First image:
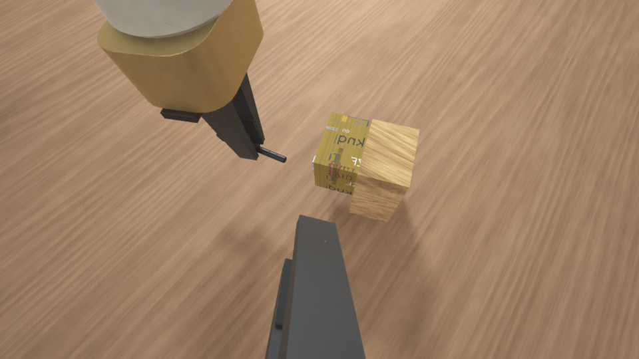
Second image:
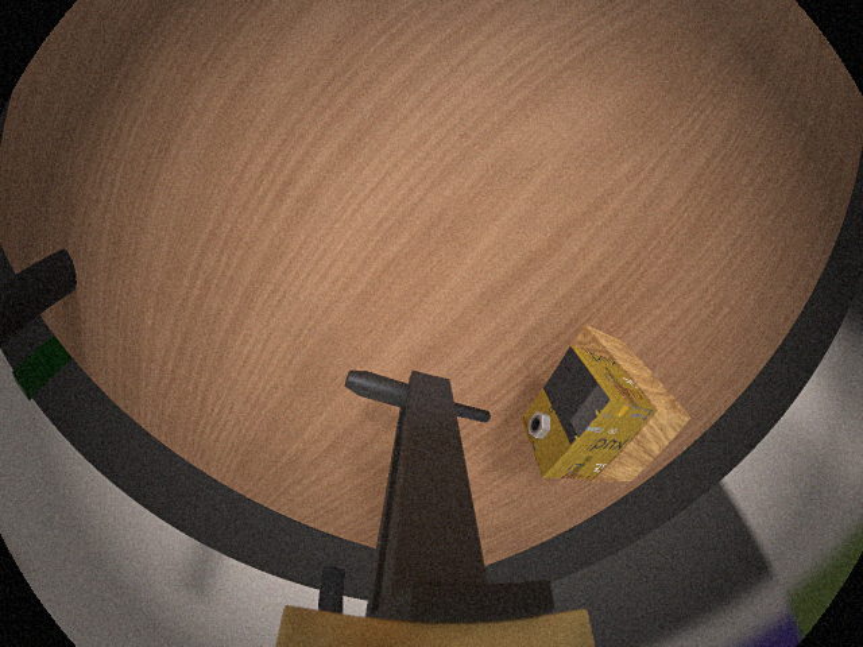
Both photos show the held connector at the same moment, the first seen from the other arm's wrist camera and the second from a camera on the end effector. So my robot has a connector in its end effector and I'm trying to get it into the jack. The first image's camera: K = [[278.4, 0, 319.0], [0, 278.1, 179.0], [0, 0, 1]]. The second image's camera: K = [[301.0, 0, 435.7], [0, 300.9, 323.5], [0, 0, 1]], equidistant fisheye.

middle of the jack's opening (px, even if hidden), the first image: [313, 162]
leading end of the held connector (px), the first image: [285, 160]
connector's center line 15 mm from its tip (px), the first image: [271, 154]
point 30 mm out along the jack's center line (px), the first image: [283, 154]
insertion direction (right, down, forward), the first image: [0.96, 0.25, -0.15]
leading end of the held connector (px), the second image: [487, 417]
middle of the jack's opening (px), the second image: [535, 424]
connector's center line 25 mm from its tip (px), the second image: [444, 406]
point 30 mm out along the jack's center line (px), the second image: [486, 415]
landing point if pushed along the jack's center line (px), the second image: [530, 425]
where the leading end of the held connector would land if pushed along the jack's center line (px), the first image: [312, 167]
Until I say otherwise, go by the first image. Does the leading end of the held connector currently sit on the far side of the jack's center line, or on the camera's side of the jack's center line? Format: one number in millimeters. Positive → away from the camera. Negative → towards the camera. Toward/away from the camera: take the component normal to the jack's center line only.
0.8
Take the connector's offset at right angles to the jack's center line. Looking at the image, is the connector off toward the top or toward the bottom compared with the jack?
It's off toward the bottom of the image.
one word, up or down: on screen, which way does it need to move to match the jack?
up
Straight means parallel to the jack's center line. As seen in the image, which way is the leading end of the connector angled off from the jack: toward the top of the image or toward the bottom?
bottom
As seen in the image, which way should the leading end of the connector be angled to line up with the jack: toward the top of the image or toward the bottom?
top
